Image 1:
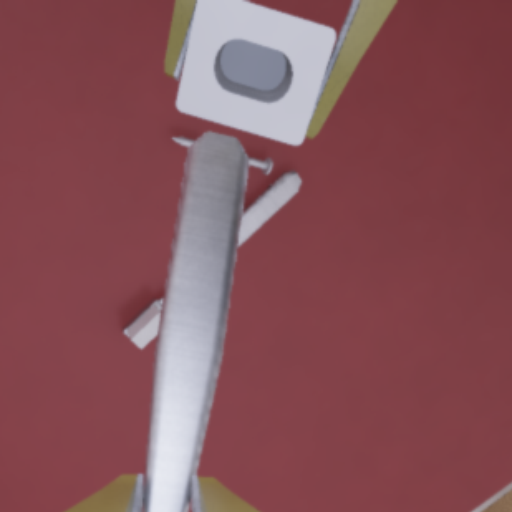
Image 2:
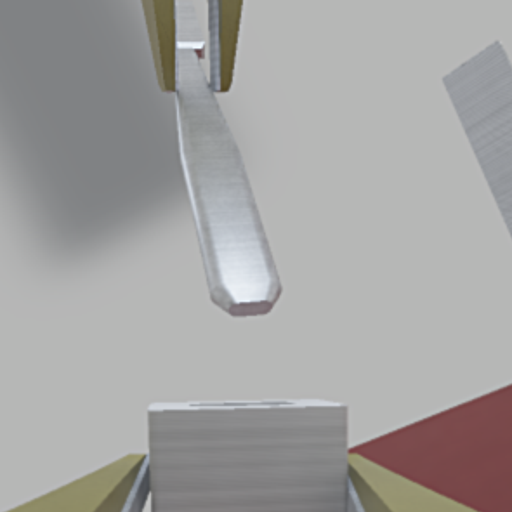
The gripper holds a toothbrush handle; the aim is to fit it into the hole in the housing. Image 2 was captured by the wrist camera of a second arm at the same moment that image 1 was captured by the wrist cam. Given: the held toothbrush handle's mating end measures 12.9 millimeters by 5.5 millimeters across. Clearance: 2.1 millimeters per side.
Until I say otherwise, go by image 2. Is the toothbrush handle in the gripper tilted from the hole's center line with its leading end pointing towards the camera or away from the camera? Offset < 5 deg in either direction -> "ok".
towards
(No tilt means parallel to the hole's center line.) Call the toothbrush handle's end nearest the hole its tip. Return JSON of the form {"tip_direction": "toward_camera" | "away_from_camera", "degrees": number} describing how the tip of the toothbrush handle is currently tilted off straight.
{"tip_direction": "toward_camera", "degrees": 42}
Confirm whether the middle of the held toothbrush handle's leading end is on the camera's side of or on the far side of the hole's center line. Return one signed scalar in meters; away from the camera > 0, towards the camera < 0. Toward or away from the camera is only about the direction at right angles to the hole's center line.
0.0123
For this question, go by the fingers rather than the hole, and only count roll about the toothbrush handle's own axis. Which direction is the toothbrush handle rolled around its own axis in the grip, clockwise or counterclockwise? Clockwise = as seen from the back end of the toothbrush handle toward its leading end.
clockwise
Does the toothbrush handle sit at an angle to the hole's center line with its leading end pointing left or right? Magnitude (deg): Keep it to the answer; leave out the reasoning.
9 deg right
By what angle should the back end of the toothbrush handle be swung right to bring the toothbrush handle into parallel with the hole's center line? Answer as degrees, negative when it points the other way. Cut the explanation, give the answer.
9
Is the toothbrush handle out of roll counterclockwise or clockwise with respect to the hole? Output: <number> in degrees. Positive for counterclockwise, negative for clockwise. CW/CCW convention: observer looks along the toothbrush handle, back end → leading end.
1
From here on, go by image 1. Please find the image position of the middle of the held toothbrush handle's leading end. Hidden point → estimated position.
[220, 140]
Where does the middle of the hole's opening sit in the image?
[253, 71]
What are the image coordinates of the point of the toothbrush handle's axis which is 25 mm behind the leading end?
[204, 251]
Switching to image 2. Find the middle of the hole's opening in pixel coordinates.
[242, 404]
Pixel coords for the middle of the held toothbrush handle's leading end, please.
[250, 308]
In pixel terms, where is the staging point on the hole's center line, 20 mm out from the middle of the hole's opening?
[239, 274]
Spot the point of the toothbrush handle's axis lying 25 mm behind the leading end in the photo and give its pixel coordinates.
[227, 220]
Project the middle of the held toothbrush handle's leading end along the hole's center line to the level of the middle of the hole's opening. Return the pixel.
[252, 400]
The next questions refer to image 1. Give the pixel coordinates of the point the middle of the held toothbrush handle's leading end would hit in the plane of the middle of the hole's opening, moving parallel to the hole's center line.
[223, 130]
